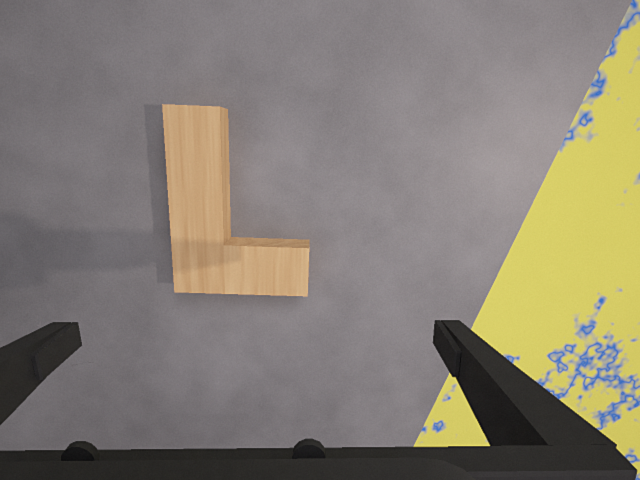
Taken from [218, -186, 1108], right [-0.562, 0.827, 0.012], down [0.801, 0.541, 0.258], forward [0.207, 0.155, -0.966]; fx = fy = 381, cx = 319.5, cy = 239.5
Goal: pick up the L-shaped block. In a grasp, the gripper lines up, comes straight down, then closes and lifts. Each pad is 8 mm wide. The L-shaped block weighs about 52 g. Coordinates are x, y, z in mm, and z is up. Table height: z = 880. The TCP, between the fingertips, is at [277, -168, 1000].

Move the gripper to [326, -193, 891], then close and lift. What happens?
A finger hits the L-shaped block on the way in.

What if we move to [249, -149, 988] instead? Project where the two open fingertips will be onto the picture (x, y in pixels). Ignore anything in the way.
[190, 282] and [518, 281]

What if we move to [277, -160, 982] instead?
[132, 320] and [436, 318]
